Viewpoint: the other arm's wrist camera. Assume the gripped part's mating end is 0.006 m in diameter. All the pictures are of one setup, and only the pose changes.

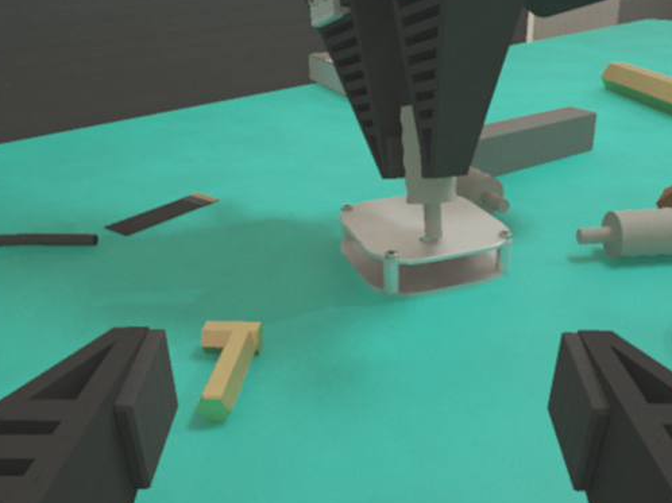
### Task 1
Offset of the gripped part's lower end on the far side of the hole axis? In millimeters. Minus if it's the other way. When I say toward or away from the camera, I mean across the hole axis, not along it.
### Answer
-1
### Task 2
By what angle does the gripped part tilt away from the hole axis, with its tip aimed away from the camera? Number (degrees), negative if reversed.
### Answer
-17
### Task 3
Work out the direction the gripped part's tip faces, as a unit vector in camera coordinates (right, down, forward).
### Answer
[0.07, 0.99, 0.09]
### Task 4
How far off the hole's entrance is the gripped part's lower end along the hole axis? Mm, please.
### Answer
1 mm

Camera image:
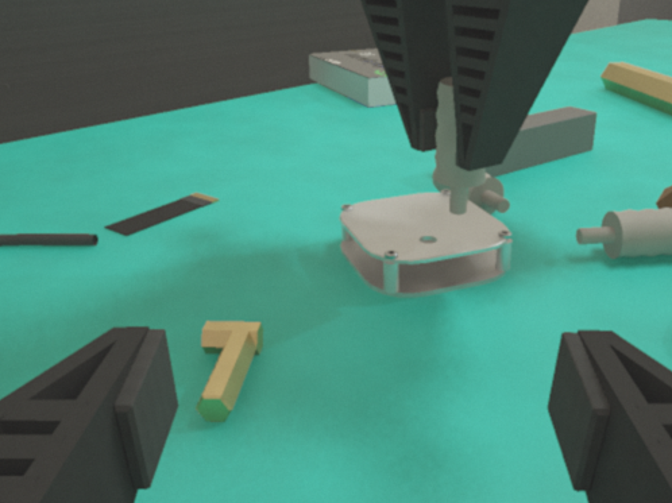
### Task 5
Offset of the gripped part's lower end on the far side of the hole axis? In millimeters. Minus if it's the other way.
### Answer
5
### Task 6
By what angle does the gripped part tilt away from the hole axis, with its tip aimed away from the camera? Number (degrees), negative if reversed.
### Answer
2
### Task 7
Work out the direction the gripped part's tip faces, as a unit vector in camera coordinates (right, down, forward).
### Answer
[0.00, 0.91, 0.42]
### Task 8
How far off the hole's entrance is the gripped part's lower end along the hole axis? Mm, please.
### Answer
9 mm

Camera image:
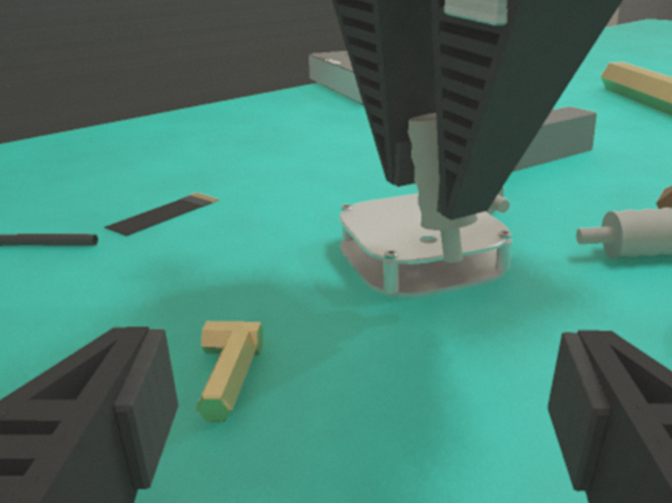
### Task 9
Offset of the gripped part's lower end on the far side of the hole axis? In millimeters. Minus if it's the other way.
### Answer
-21
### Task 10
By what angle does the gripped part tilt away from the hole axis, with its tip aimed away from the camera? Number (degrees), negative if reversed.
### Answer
-7
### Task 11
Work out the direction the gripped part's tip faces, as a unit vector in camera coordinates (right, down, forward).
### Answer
[0.14, 0.96, 0.26]
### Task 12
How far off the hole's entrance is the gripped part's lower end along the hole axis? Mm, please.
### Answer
3 mm

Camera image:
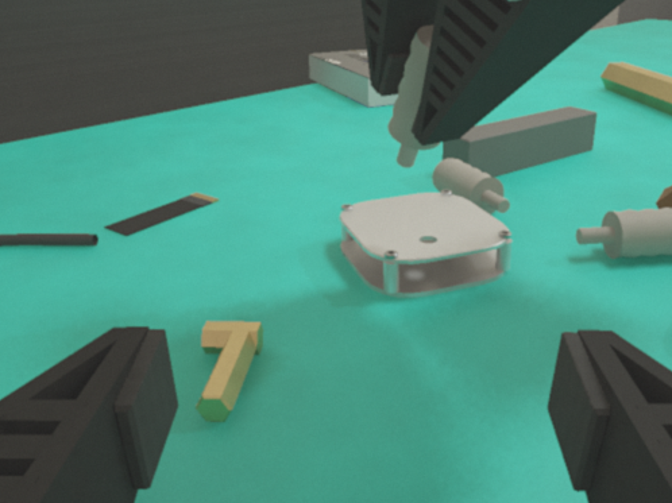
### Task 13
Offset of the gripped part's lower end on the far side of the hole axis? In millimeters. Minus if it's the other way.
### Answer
-1
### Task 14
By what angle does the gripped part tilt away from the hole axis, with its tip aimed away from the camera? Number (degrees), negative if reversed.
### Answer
21
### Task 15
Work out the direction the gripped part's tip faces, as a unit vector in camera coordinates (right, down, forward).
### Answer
[-0.22, 0.70, 0.68]
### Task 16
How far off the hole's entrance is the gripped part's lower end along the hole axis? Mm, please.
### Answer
28 mm

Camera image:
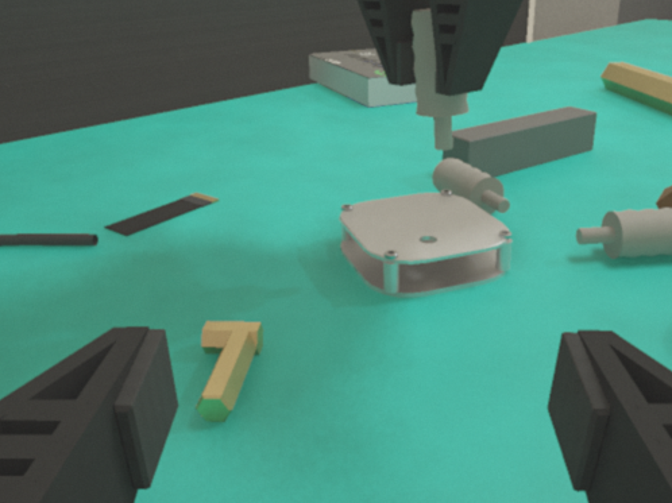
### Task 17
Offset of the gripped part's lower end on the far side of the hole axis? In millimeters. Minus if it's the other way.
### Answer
8
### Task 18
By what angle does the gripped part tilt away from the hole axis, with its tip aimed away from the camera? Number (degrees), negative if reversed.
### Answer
-2
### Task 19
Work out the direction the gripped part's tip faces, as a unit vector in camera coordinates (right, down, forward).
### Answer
[0.07, 0.94, 0.34]
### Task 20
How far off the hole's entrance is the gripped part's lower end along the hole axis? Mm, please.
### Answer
30 mm

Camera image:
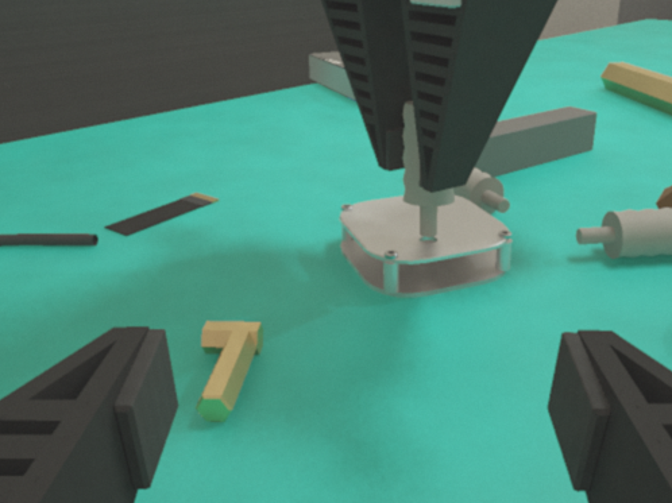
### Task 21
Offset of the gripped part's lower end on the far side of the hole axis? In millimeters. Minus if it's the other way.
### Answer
0
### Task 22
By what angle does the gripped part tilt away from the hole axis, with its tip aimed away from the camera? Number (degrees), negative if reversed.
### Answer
-6
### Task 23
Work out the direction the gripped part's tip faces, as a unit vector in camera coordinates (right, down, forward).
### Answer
[0.01, 0.96, 0.29]
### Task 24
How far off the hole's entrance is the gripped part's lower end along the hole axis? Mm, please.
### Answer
2 mm

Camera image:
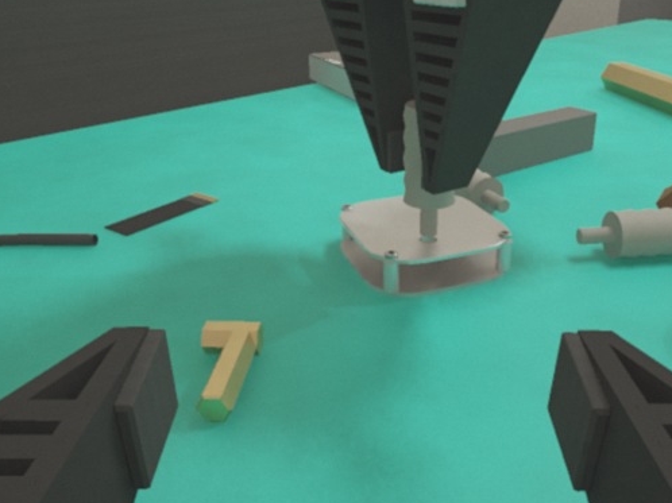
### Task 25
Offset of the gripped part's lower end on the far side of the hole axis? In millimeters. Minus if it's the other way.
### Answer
0
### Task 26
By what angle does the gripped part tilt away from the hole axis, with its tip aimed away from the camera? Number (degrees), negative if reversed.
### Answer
0
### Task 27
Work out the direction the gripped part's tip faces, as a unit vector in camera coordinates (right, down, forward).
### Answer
[0.01, 0.92, 0.38]
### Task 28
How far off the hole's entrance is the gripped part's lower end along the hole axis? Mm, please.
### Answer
2 mm

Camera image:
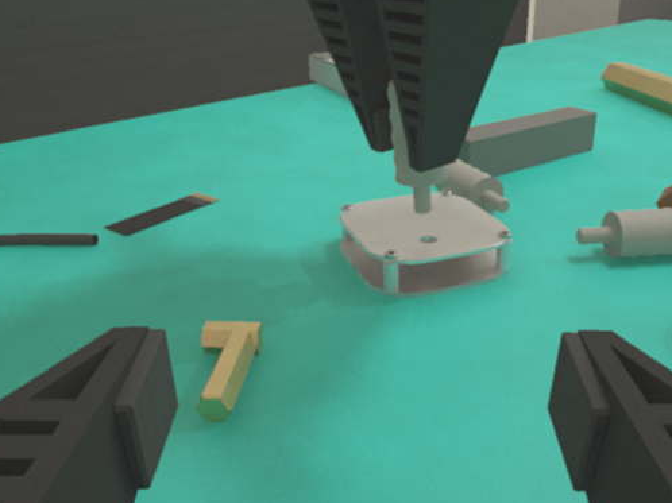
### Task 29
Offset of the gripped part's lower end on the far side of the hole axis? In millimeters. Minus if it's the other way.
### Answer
3
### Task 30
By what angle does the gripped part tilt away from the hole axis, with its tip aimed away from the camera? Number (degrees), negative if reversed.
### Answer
3
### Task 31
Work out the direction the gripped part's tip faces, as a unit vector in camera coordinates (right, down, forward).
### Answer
[0.09, 0.90, 0.42]
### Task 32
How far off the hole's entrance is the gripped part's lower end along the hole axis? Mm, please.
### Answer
10 mm
